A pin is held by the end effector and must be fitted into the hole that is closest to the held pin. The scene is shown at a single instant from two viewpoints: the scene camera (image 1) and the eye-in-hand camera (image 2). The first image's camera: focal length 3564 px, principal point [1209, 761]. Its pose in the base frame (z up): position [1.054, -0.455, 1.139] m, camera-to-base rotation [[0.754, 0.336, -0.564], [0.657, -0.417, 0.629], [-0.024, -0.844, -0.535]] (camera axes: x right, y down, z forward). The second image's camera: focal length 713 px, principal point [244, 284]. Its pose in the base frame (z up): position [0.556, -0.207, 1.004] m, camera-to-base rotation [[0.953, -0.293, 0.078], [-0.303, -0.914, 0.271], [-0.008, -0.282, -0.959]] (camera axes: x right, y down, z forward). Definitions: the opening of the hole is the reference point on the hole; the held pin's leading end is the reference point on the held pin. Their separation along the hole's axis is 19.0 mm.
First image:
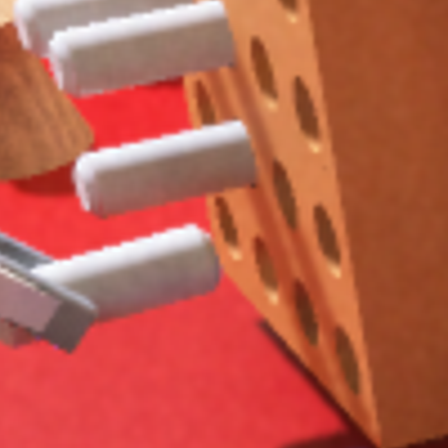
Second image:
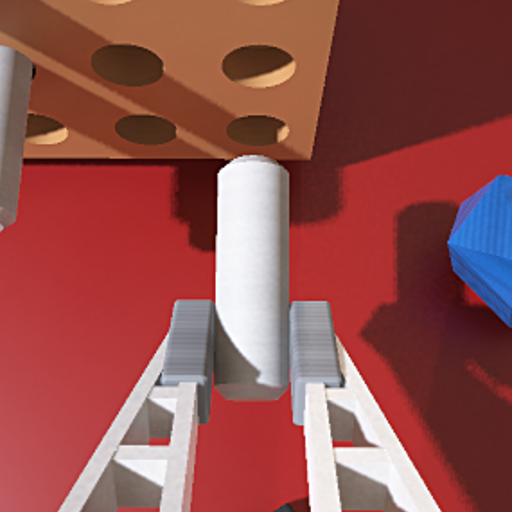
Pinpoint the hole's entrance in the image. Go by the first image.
[327, 239]

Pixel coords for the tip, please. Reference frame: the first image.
[213, 256]

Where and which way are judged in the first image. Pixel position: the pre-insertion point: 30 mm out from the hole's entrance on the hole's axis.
[150, 281]

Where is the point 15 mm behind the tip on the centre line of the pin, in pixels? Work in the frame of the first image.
[124, 280]

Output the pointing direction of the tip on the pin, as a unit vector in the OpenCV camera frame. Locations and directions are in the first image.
[0.86, -0.33, 0.39]

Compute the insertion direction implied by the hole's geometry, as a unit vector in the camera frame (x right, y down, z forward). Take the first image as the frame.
[0.86, -0.29, 0.42]

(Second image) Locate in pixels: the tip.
[253, 165]

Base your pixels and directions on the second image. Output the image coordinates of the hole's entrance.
[258, 67]

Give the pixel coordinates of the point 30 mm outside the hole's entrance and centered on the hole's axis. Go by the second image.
[257, 233]

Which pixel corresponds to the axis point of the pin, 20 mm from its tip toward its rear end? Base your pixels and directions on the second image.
[252, 287]

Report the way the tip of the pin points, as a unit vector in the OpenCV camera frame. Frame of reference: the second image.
[0.01, -0.97, 0.24]

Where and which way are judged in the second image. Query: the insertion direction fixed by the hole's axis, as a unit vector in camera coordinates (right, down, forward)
[0.01, -0.96, 0.28]

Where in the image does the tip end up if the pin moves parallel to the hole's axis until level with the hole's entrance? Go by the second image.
[254, 61]

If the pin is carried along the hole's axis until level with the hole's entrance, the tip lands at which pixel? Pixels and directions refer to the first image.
[324, 229]

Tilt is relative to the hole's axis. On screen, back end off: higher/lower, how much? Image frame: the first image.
Lower, 2°

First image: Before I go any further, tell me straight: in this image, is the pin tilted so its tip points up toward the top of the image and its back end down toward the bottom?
Yes

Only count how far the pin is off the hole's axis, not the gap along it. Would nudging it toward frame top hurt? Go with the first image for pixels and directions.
Yes

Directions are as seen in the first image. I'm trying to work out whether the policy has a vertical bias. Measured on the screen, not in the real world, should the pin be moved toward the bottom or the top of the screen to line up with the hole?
Bottom

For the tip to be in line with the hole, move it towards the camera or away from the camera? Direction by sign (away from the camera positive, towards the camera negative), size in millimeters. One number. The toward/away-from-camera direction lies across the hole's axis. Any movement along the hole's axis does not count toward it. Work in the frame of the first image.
0.0
